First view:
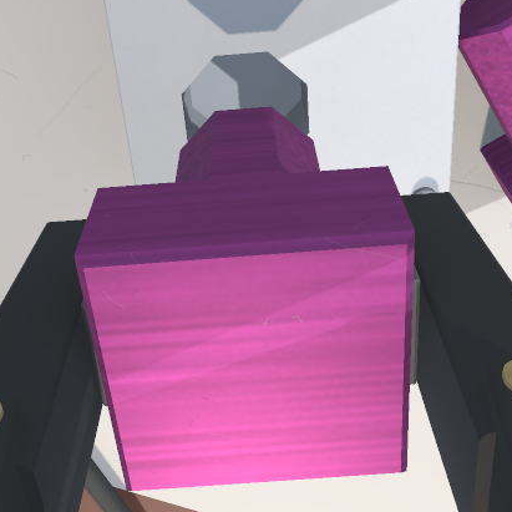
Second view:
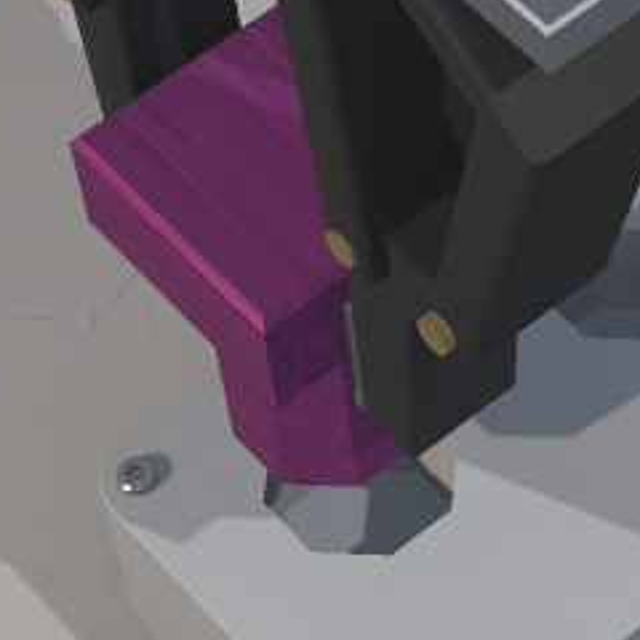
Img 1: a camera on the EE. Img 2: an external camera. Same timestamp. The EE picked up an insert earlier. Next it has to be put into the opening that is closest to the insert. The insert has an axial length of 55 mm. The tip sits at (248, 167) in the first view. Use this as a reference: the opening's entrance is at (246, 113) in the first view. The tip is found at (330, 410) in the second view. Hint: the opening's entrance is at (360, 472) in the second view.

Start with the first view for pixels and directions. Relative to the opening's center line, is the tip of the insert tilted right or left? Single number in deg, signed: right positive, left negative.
0
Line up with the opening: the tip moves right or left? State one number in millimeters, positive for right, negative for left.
-0.1
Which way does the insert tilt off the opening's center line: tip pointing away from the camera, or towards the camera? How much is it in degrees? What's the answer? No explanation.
0°
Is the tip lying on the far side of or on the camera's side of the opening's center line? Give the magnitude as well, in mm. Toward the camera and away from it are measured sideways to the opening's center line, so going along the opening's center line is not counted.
3.1 mm to the far side
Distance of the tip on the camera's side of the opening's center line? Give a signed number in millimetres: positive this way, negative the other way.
-3.1
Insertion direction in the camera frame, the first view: [-0.02, -0.47, 0.88]
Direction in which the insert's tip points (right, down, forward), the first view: [-0.02, -0.47, 0.88]
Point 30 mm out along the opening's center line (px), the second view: (342, 345)
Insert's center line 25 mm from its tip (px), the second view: (312, 298)
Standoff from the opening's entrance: 18.2 mm
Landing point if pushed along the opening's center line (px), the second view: (342, 485)
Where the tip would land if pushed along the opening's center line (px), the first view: (247, 128)
